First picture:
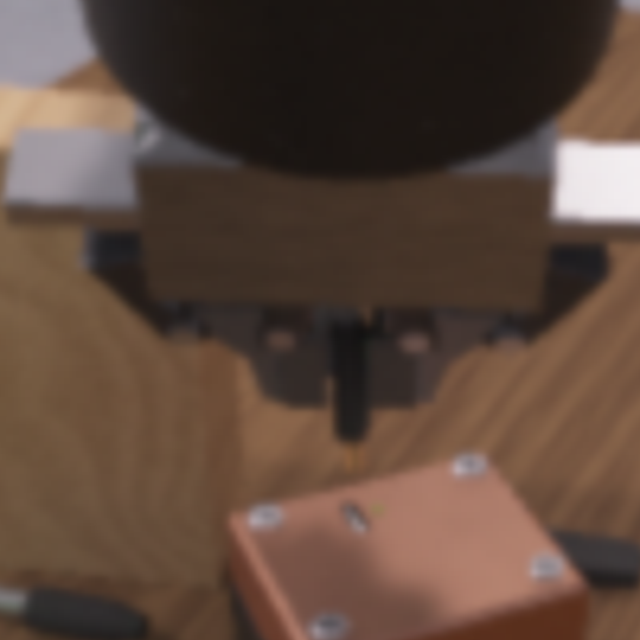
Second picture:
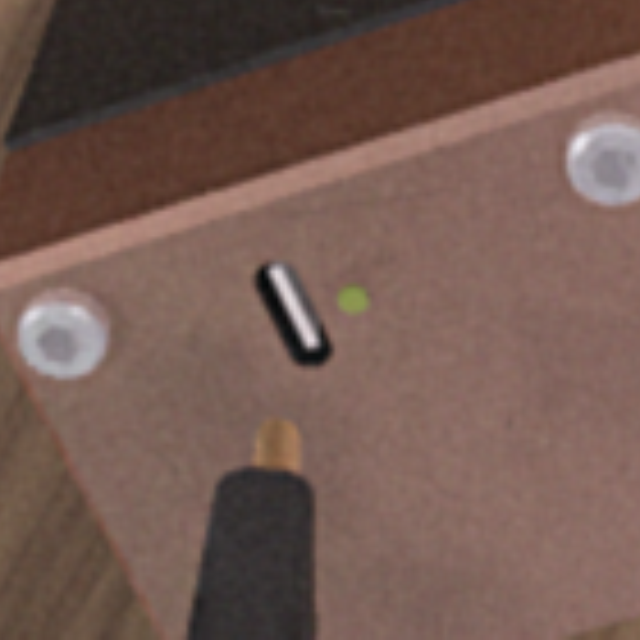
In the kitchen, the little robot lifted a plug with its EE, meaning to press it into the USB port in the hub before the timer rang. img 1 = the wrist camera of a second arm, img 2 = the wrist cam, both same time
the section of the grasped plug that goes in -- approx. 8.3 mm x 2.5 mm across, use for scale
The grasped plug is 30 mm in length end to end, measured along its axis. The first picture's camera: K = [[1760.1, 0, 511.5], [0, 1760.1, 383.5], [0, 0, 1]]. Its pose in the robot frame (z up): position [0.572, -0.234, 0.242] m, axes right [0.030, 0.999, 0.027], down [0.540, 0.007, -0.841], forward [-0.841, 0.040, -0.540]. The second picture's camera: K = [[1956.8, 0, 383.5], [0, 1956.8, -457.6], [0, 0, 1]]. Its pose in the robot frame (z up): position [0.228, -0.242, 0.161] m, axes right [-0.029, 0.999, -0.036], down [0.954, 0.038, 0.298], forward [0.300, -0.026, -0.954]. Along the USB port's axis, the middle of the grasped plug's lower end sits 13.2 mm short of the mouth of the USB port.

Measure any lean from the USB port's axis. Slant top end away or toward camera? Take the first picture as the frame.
toward

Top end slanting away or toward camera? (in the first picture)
away

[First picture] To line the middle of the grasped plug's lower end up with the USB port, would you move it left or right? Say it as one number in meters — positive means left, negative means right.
0.0002

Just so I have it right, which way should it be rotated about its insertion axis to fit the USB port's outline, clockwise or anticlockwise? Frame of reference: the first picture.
Anticlockwise

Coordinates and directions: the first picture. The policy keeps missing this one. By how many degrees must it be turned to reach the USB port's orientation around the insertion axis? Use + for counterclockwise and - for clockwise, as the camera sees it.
22°

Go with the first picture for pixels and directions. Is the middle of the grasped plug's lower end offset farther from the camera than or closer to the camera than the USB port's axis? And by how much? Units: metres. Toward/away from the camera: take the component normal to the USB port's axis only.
0.0010 m closer

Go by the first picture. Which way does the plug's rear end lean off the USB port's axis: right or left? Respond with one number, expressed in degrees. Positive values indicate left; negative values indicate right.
1

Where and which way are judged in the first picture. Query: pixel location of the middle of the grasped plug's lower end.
[354, 459]

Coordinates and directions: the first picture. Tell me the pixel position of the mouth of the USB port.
[354, 516]

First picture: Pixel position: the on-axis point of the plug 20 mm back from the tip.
[349, 359]

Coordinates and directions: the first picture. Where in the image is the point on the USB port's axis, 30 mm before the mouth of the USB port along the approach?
[351, 375]

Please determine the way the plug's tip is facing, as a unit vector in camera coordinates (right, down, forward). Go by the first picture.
[0.00, 0.86, 0.50]

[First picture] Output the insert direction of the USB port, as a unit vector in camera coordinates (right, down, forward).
[-0.03, 0.84, 0.54]

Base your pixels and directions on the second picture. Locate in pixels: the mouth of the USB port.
[293, 315]

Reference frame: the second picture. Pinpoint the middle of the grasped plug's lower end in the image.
[279, 472]

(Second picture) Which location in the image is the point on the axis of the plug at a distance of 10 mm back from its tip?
[260, 598]

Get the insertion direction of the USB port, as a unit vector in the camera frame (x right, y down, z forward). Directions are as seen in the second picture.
[0.04, -0.30, 0.95]

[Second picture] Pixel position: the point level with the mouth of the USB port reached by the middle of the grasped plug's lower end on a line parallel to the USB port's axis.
[296, 327]

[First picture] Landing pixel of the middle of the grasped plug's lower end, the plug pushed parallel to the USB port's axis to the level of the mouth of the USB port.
[355, 520]

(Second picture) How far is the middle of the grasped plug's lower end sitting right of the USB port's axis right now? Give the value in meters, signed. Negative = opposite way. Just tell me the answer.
0.0003
